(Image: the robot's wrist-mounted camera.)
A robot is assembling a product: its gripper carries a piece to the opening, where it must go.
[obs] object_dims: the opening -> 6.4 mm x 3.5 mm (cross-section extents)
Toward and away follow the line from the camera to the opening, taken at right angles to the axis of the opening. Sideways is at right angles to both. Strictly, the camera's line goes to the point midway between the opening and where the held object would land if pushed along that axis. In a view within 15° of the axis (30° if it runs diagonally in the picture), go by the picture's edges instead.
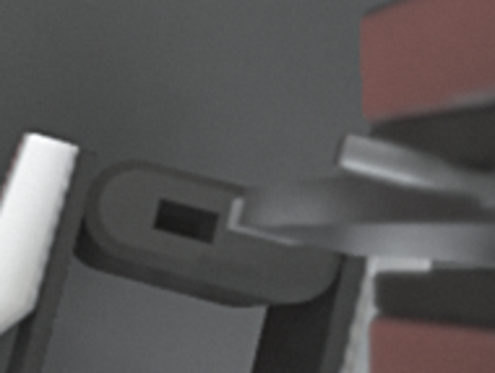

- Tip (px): (259,221)
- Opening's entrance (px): (186,221)
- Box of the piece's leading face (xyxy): [225, 199, 293, 243]
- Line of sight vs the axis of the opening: 17 degrees
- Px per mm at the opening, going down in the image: 9.5
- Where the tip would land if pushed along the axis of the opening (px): (220,236)

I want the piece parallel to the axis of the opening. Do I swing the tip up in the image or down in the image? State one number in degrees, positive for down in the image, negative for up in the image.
7

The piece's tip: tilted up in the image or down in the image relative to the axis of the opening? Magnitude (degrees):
7 degrees up

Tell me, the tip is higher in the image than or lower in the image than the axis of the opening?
Lower

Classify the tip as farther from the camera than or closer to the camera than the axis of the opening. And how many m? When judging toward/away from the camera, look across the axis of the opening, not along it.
0.003 m farther

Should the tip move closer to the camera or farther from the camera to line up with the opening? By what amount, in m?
0.003 m closer
